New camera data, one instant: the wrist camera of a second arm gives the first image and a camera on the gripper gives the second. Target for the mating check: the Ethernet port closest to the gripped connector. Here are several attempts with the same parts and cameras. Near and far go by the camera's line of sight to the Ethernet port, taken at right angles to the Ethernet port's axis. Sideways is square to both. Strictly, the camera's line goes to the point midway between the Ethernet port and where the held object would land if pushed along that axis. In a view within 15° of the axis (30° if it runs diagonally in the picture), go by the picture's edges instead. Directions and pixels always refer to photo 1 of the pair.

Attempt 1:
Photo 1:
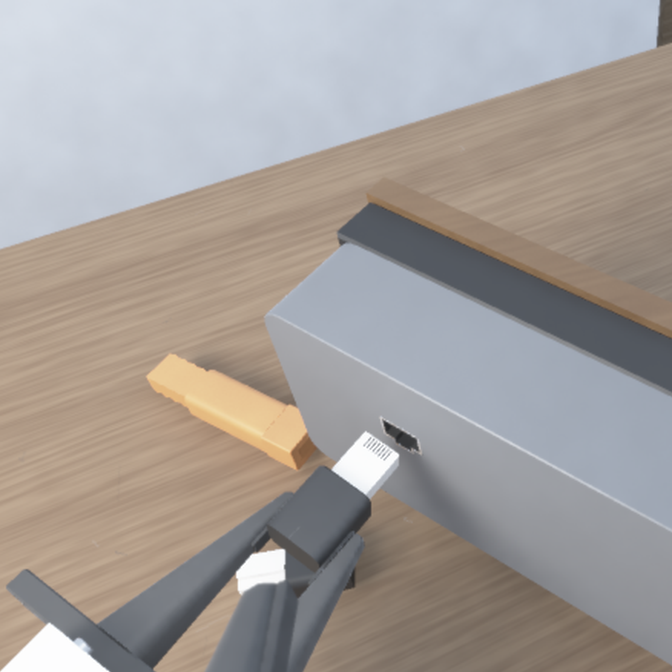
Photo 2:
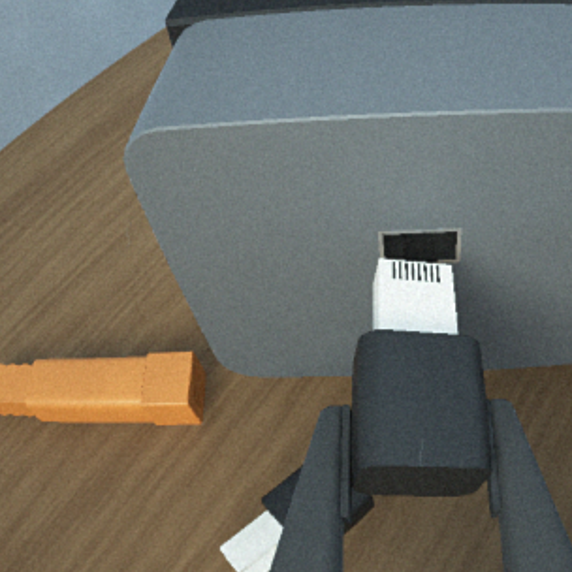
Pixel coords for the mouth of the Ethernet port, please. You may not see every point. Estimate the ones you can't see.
(401, 435)

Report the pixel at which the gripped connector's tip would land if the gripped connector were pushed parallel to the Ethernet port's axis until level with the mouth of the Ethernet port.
(396, 432)

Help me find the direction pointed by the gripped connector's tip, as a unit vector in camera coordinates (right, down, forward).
[0.53, -0.62, 0.58]

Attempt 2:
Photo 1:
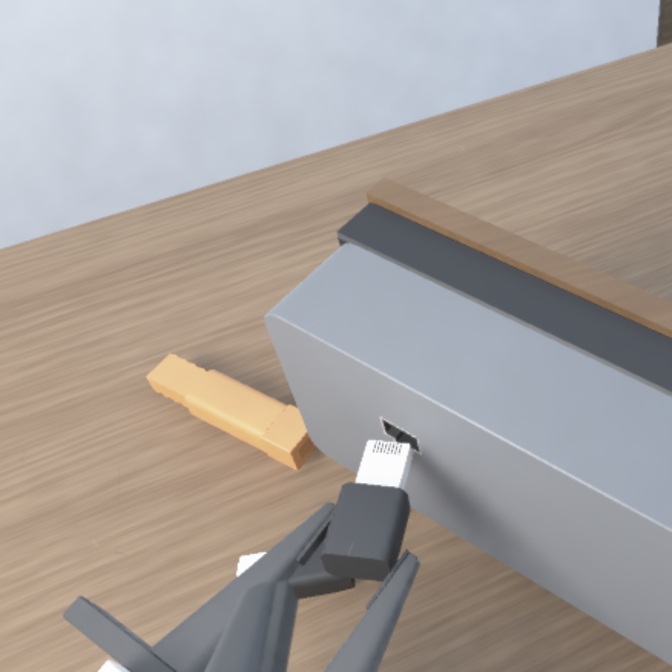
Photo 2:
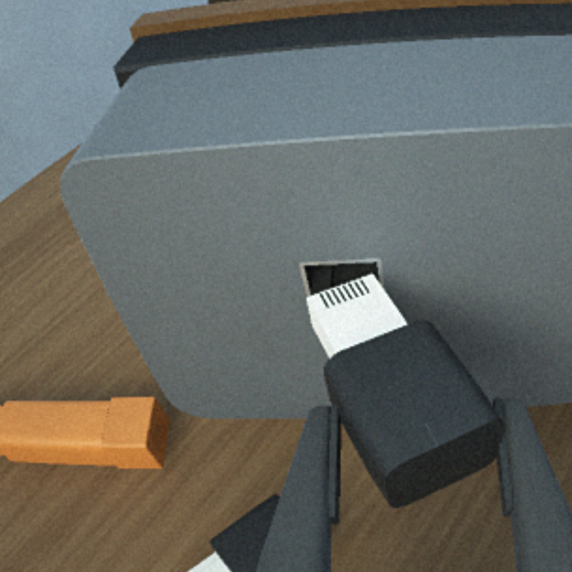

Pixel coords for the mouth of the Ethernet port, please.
(401, 435)

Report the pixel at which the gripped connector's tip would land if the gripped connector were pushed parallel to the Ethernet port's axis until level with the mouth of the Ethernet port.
(401, 436)

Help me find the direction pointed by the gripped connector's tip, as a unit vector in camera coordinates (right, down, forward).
[0.11, -0.71, 0.70]

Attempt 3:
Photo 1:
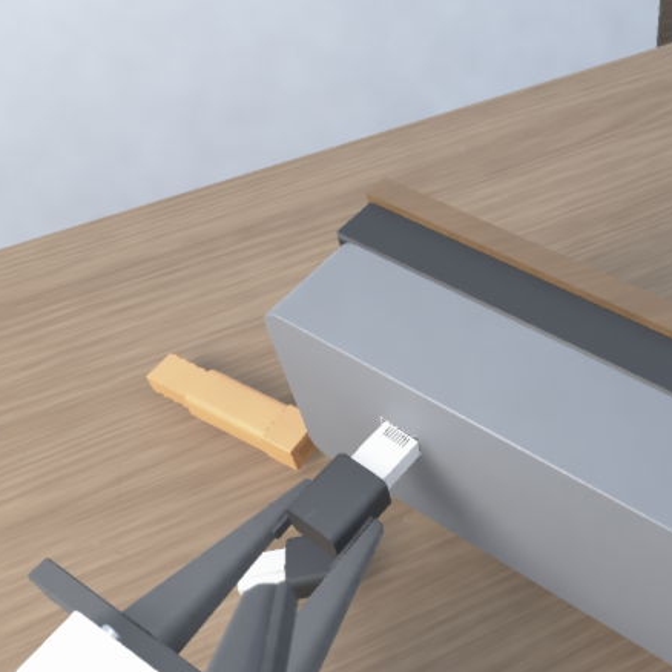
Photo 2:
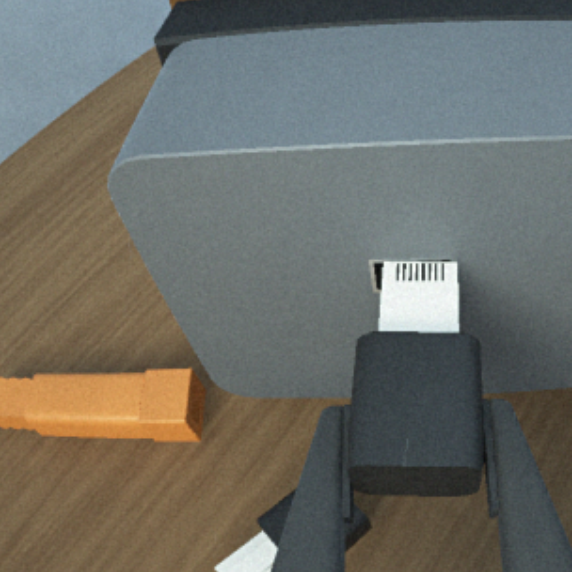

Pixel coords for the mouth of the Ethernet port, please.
(401, 435)

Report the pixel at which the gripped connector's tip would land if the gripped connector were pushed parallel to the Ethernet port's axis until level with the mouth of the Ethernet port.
(404, 436)

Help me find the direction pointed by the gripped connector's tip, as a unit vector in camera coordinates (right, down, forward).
[0.57, -0.60, 0.57]

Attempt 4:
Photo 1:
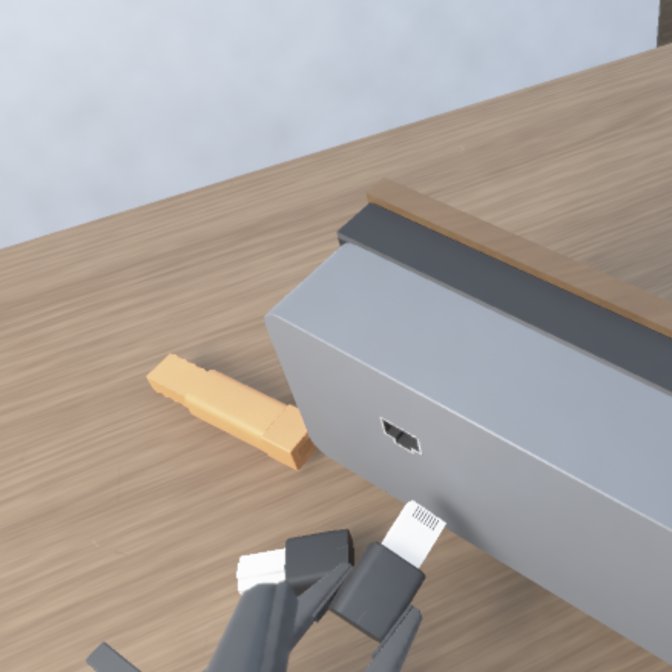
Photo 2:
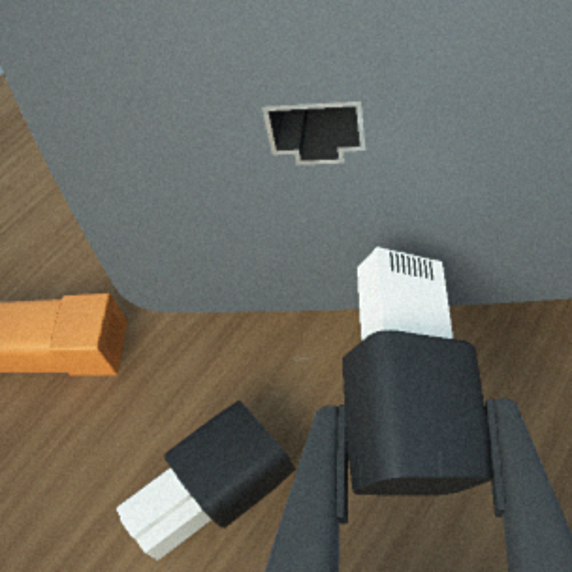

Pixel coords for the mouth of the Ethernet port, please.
(401, 435)

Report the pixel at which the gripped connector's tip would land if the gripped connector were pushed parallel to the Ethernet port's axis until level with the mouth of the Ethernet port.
(441, 494)

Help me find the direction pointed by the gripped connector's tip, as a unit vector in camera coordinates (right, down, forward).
[0.47, -0.73, 0.49]

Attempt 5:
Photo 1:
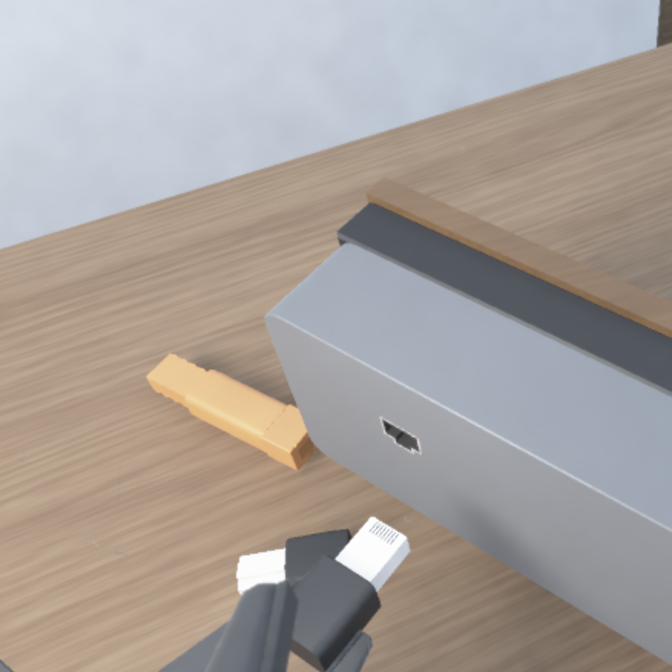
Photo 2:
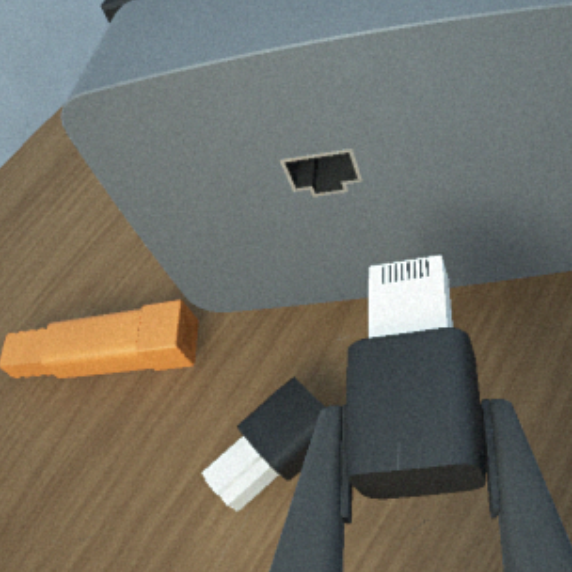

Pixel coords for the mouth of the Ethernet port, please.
(401, 435)

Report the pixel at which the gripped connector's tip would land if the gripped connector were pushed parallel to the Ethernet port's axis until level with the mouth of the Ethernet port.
(445, 466)

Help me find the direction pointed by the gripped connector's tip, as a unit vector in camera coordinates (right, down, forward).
[0.53, -0.59, 0.61]
